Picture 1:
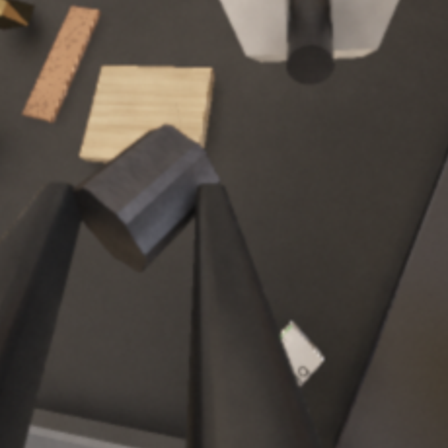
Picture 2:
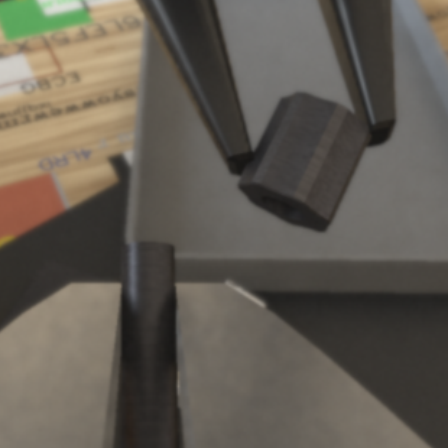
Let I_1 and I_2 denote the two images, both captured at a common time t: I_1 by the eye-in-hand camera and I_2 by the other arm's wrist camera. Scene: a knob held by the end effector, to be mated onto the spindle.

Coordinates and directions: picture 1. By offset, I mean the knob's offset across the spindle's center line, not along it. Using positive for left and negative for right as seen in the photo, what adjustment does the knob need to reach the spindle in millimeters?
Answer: -18.7 mm

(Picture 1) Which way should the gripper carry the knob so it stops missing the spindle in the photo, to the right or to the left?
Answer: It should carry it to the right.

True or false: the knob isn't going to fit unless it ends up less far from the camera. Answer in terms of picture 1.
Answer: True

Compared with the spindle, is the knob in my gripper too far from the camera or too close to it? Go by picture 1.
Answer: It's too far from the camera.

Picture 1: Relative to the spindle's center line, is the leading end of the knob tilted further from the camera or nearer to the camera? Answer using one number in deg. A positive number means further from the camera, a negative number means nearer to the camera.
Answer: -2
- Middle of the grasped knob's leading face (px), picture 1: (183, 162)
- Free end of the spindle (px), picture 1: (310, 65)
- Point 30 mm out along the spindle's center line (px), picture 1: (311, 216)
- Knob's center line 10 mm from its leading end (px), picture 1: (143, 197)
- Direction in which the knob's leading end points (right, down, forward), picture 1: [0.62, -0.52, 0.59]
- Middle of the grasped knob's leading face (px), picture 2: (282, 208)
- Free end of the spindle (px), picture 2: (148, 247)
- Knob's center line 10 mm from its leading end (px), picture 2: (307, 157)
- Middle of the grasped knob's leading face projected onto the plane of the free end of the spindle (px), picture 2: (287, 265)
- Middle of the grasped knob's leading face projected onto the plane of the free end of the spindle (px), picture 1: (194, 126)

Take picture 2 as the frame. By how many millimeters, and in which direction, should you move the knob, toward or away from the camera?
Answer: 15.3 mm toward the camera

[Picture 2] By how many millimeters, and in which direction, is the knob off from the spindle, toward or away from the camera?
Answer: 15.3 mm away from the camera
